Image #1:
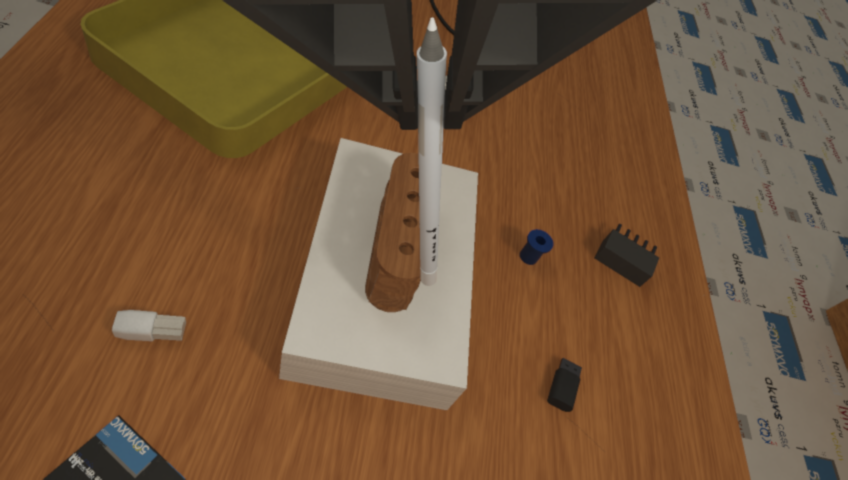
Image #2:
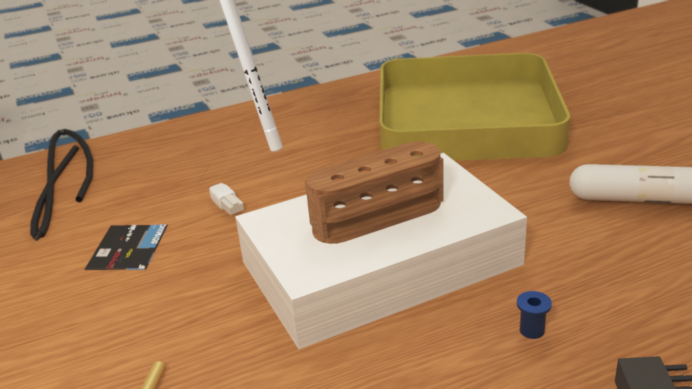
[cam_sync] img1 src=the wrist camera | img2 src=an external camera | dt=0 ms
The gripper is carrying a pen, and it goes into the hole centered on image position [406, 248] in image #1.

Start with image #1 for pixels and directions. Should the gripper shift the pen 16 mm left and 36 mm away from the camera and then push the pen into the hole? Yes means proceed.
No. Tilt the pen's upper end 12 deg right and 10 deg away from the camera, pivoting on its bottom. Then make that move, and slide it straight in.
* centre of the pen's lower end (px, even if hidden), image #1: (428, 279)
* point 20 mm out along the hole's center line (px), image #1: (415, 226)
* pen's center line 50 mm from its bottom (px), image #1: (429, 219)
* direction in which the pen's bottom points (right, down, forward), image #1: [0.00, 0.50, 0.87]
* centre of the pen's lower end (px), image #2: (277, 149)
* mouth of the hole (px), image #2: (337, 177)
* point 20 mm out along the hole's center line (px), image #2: (335, 148)
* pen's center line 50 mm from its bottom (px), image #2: (249, 66)
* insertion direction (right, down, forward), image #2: [0.07, 0.85, 0.52]
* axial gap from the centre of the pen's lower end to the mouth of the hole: 34 mm
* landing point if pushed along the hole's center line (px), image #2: (283, 200)
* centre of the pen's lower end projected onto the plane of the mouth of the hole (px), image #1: (411, 313)
